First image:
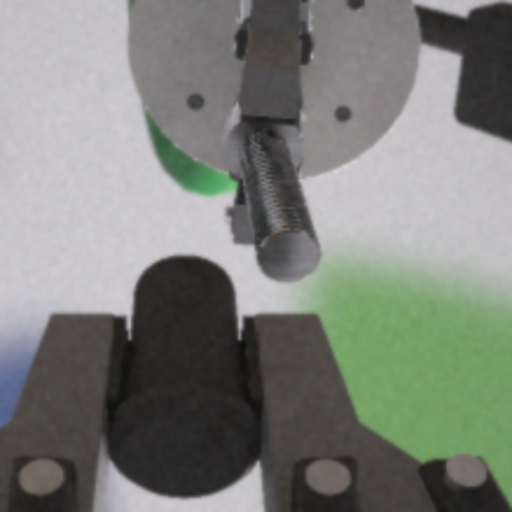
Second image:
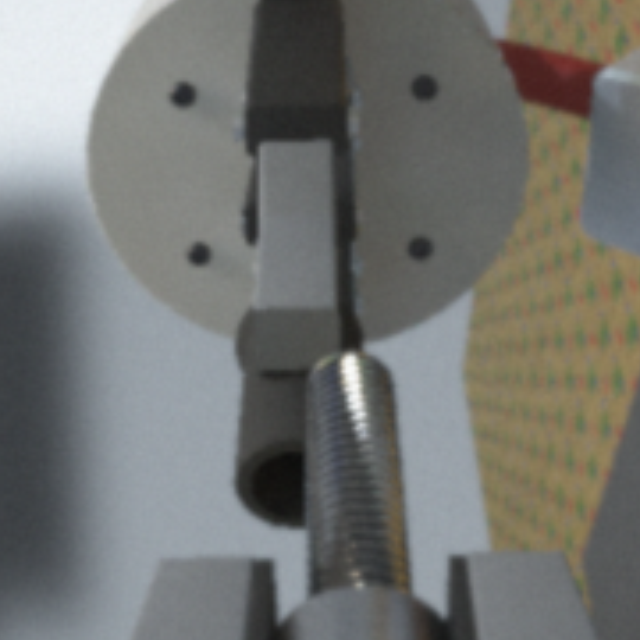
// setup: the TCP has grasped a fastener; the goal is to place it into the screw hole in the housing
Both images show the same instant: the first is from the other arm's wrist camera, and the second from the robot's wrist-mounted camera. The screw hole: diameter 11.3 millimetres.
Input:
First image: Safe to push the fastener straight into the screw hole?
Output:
No. Move the fastener 16.2 mm left and 4.7 mm away from the camera. Then guide it straight in.
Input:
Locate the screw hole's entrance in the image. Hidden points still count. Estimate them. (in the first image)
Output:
(184, 295)
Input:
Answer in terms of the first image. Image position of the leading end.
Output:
(289, 258)
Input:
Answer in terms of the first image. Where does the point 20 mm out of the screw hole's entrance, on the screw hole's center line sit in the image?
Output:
(184, 227)
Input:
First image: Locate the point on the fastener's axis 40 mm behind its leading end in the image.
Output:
(262, 145)
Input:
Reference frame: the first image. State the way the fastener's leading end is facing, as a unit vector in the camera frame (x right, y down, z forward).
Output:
[0.01, 0.61, -0.79]
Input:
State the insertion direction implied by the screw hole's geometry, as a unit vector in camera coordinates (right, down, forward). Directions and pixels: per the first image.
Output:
[0.00, 0.61, -0.79]
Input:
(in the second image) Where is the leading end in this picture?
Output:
(351, 384)
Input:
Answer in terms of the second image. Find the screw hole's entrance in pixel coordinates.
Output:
(296, 486)
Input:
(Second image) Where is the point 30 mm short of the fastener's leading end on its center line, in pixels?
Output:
(359, 581)
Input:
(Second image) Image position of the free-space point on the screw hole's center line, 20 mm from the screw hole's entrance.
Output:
(294, 609)
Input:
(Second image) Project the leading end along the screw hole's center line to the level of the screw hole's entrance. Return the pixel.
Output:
(351, 383)
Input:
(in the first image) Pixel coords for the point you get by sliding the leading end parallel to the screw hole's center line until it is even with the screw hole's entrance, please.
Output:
(289, 258)
